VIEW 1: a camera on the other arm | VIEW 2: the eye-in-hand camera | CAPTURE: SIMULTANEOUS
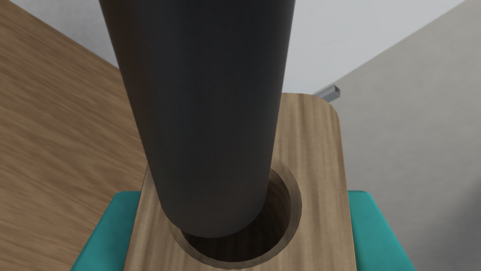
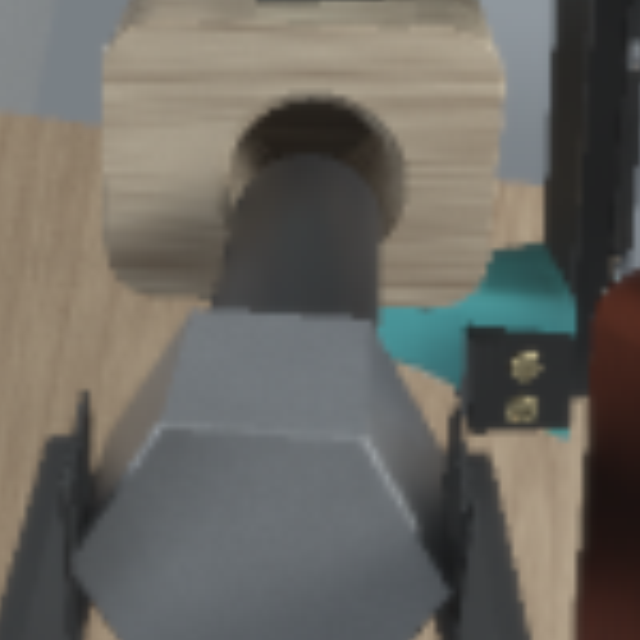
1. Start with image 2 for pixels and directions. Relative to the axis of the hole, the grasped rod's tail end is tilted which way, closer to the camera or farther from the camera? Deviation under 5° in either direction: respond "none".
none
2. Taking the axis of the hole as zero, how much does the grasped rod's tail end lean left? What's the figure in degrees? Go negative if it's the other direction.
2.3
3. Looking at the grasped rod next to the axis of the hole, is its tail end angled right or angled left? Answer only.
left
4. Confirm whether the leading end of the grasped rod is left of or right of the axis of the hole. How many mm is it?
0 mm
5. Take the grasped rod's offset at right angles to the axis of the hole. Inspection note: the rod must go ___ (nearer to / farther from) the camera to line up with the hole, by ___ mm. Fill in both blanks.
Nearer to, 4 mm
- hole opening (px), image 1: [233, 200]
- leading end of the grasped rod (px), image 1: [213, 186]
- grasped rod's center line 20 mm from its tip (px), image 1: [208, 123]
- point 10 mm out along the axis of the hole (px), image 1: [232, 177]
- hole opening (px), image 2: [310, 184]
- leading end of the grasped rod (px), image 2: [307, 223]
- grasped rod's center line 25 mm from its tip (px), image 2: [297, 294]
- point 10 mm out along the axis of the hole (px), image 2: [309, 210]
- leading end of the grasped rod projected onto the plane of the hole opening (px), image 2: [308, 209]
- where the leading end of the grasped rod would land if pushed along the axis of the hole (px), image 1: [214, 198]
